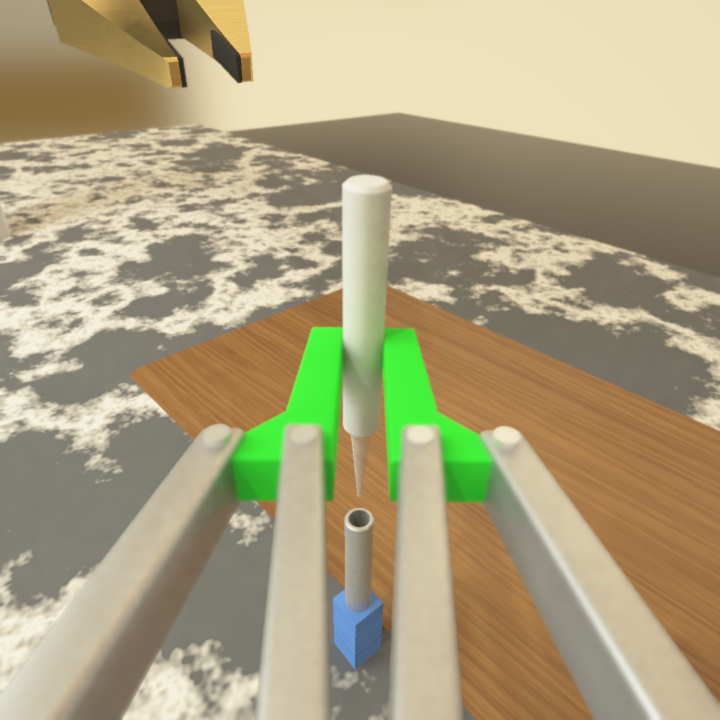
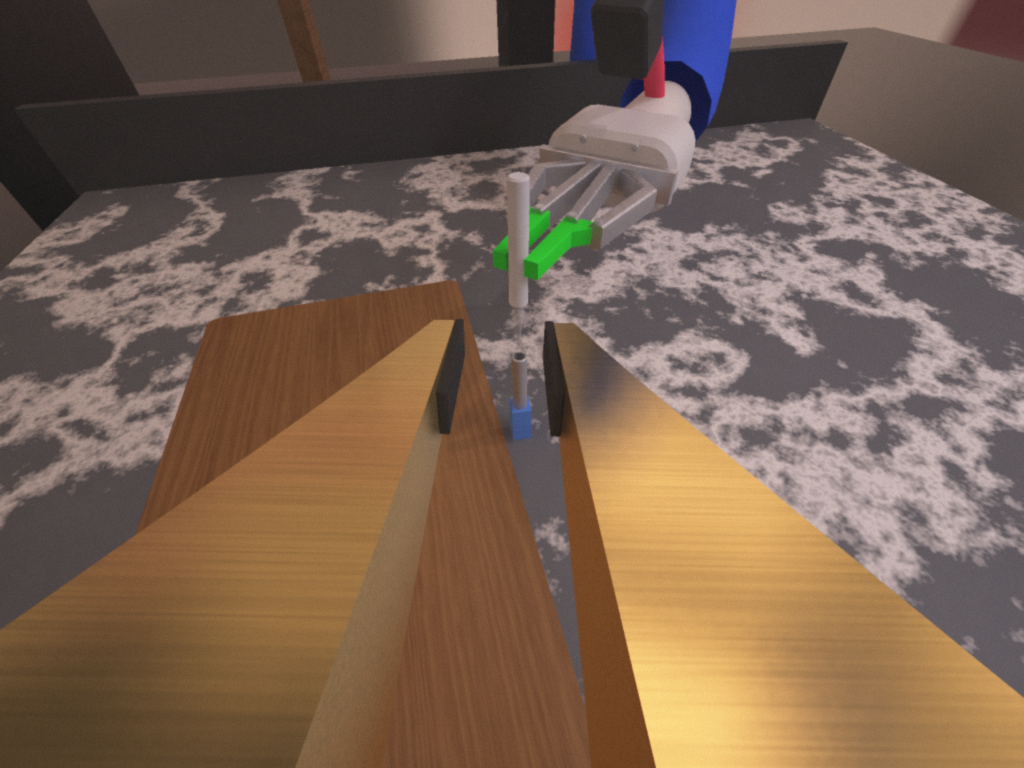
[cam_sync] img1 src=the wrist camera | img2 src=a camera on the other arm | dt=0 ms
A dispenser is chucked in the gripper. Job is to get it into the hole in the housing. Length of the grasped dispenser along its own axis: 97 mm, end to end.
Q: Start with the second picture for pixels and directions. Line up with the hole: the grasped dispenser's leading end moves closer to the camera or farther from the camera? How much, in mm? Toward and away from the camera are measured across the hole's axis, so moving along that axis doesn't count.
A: 0.6 mm farther
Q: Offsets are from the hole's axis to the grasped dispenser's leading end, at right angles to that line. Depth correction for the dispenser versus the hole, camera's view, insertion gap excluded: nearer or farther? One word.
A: farther
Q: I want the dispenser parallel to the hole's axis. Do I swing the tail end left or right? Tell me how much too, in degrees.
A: 1° left
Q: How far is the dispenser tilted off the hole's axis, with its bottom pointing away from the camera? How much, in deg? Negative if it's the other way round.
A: -2
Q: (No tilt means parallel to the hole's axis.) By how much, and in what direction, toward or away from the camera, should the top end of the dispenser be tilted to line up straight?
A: 2° toward the camera
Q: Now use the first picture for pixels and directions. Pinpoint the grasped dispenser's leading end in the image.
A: (359, 495)
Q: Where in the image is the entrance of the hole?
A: (359, 518)
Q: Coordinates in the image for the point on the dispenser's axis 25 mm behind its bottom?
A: (361, 437)
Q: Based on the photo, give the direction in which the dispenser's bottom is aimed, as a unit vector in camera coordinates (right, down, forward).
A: [-0.03, 0.81, 0.58]
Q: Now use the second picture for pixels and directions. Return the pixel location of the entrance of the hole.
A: (519, 356)
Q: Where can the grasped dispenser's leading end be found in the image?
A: (518, 344)
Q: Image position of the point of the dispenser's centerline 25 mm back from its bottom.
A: (518, 309)
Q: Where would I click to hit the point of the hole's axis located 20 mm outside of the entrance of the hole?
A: (518, 331)
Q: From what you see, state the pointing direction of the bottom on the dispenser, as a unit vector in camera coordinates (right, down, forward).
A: [0.01, 0.71, 0.71]
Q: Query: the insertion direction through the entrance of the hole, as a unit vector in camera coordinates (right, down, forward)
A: [0.02, 0.68, 0.73]
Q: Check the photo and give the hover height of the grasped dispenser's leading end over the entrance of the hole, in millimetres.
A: 10.0
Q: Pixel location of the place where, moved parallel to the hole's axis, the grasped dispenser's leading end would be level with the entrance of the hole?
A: (518, 356)
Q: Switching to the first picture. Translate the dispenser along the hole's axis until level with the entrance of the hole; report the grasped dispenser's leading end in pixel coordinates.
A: (359, 516)
